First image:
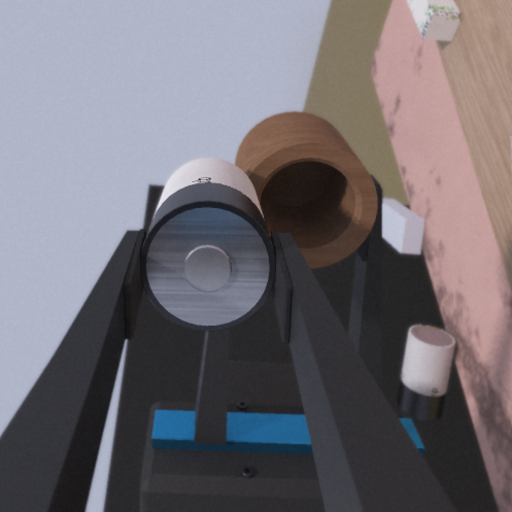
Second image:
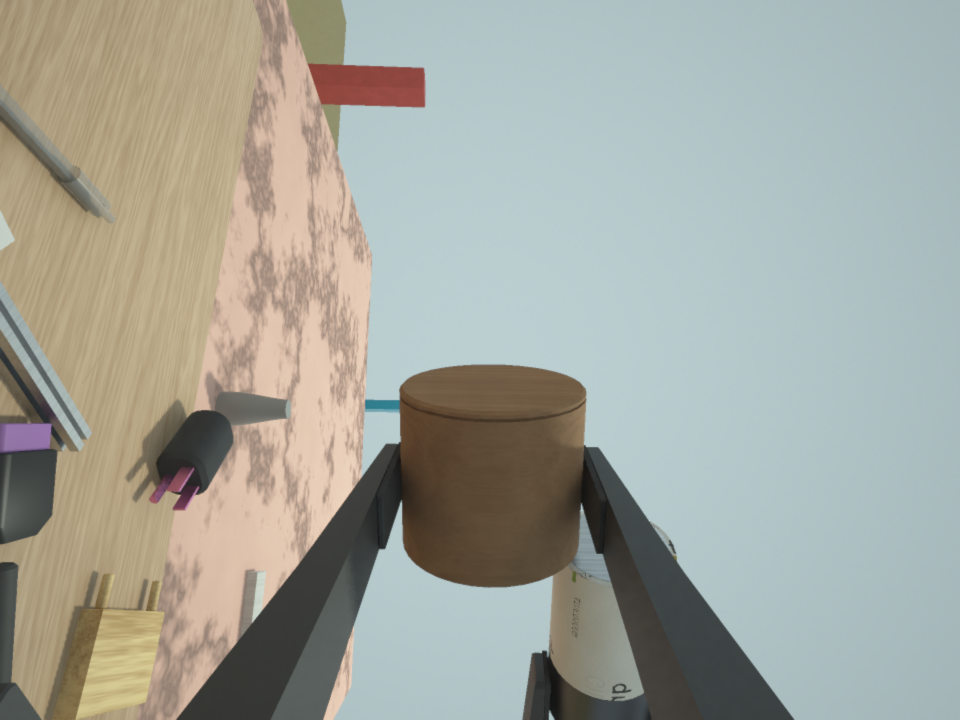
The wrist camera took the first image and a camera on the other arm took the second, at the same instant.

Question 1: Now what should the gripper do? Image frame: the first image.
Tilt the held battery's tail end 9 degrees to the far side, pivoting on its leading end. Shift the held battery 33 mm right and 9 mm to the far side. Then slide it straight in.
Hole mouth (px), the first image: [308, 208]
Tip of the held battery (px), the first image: [209, 204]
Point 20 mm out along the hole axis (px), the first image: [318, 234]
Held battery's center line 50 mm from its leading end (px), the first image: [208, 252]
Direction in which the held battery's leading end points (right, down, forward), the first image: [0.04, -0.14, 0.99]
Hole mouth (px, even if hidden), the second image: [490, 534]
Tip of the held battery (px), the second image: [614, 543]
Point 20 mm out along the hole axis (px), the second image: [489, 599]
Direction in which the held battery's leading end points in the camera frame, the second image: [0.00, -0.93, -0.37]
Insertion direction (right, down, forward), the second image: [0.01, -0.98, -0.21]
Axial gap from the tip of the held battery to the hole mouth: 3 mm
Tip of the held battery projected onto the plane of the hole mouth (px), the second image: [615, 533]
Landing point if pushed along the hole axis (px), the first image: [209, 200]
